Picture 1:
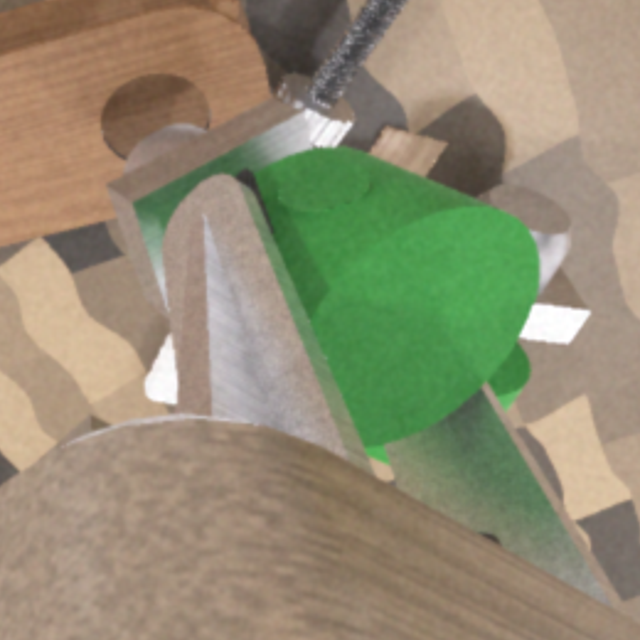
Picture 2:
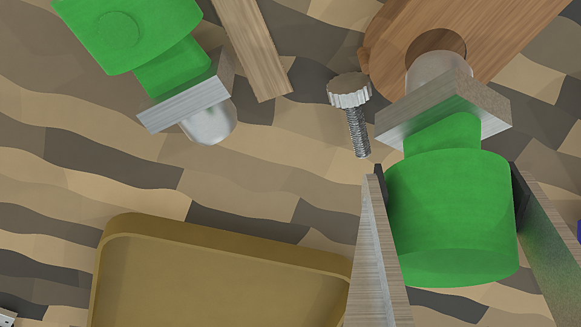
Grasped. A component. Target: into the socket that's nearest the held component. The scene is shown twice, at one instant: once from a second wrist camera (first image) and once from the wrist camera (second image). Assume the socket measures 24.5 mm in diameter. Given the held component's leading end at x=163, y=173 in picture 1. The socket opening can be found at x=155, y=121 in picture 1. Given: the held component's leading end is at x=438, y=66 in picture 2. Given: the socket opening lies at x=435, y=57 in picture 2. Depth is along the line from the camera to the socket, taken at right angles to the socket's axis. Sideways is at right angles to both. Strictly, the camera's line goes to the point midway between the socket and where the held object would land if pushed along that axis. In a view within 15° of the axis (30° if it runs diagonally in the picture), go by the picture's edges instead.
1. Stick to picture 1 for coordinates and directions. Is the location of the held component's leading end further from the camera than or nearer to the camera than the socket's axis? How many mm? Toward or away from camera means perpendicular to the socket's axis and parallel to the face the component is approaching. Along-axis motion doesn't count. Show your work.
Picture 1: tip at x=163, y=173, socket at x=155, y=121
Picture 2: tip at x=438, y=66, socket at x=435, y=57
Let g be the gap along the axis, d the offset away from picture 1's camera, and s the offset to the right in picture 1
s ≈ -0.6 mm
In picture 1 it looks 11.2 mm out along the axis: 0.55 g + 0.83 d = 11.2
In picture 2 it looks 3.6 mm out along the axis: 0.49 g - 0.82 d + 0.27 s = 3.6
Solving: g = 14.3 mm, d = 4.0 mm
Answer: further, 4.0 mm

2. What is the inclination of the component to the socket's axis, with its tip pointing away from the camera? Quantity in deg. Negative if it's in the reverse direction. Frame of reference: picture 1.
11

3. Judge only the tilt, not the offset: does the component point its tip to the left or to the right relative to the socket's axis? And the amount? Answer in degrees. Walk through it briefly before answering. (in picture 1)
Tip at x=163, y=173
50 mm back along its center line: x=304, y=259
If it were straight, that would be at x=196, y=339
The difference has a component of 121.4 px to the right
At about 5.87 px/mm, that's 121.4 / 5.87 = 20.7 mm
Its back end leans asin(20.7 / 50) = 24° that way, so its tip points to the left
Answer: left, 24°
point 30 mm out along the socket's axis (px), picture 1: x=171, y=202
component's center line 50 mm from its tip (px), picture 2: x=441, y=187
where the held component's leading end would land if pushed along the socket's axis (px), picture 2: x=429, y=50
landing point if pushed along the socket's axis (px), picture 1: x=155, y=136
